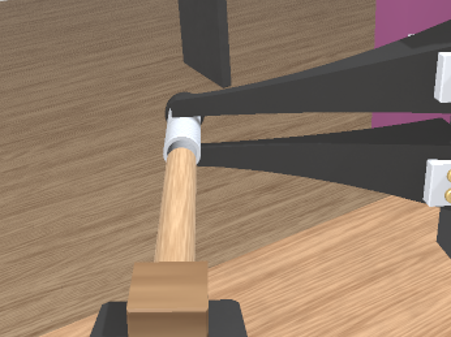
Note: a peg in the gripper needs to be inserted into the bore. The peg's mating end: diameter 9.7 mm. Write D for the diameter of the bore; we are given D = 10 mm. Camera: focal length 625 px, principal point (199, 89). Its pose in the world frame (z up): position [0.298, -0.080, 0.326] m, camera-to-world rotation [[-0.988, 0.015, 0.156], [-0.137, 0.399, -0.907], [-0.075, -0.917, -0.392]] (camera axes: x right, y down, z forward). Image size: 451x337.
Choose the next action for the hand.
It's lined up and straight, so push it straight in.

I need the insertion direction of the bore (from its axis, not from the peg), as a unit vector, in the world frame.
[0.14, -0.99, -0.08]

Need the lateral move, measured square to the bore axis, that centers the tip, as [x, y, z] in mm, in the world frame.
[0.0, 0.0, 0.0]

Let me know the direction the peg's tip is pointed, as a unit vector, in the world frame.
[0.14, -0.99, -0.08]

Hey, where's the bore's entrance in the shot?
(181, 153)

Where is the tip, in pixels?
(181, 161)

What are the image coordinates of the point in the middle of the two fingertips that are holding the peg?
(171, 306)

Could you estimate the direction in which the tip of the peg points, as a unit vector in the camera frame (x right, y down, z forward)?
[0.00, -0.32, 0.95]

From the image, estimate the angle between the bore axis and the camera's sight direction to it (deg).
24

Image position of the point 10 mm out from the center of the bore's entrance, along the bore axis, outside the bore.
(181, 166)

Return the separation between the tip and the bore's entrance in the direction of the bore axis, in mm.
6.0

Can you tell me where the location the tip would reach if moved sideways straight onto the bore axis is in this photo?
(181, 161)

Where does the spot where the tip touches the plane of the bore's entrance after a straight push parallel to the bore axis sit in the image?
(181, 153)
